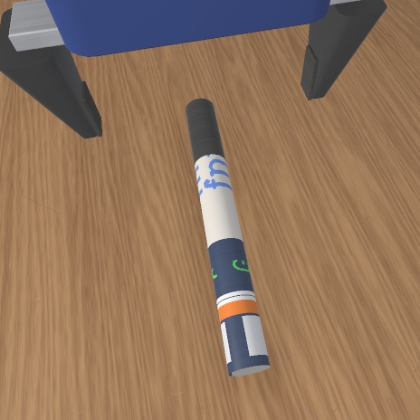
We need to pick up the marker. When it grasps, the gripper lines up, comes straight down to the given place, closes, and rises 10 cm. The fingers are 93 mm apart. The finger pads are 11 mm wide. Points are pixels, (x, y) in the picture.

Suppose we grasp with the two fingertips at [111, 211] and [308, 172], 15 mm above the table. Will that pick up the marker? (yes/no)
no
